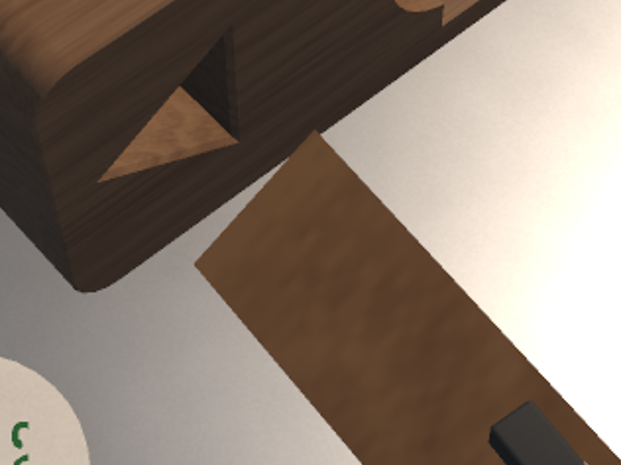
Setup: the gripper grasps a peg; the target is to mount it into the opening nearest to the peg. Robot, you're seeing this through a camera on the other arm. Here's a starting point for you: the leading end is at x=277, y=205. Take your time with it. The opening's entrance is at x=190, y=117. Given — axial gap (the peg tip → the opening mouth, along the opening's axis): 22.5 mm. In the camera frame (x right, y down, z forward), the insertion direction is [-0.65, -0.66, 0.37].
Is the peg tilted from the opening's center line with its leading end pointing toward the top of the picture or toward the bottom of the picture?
Up
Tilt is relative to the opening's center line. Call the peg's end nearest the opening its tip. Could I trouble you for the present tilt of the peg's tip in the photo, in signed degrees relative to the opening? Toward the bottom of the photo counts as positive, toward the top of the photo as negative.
-3°
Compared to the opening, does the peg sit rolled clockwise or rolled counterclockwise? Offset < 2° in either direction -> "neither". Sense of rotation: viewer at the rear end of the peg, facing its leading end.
Counterclockwise
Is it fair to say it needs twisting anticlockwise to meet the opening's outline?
No
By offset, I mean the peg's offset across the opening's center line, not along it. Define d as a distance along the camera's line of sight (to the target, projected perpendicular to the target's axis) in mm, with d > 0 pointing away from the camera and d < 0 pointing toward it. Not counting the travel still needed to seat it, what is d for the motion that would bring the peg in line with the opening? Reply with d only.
2
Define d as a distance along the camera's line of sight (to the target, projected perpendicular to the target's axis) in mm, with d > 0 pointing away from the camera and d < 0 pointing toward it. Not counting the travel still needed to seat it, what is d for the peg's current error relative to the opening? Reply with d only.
-2
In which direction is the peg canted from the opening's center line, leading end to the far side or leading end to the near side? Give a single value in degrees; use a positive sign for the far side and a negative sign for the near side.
1
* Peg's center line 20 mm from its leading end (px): x=357, y=295
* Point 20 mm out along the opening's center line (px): x=270, y=197
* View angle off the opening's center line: 62°
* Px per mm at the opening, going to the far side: 2.9
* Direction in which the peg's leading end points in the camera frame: [-0.61, -0.69, 0.39]
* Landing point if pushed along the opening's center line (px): x=187, y=114
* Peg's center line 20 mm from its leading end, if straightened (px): x=363, y=290
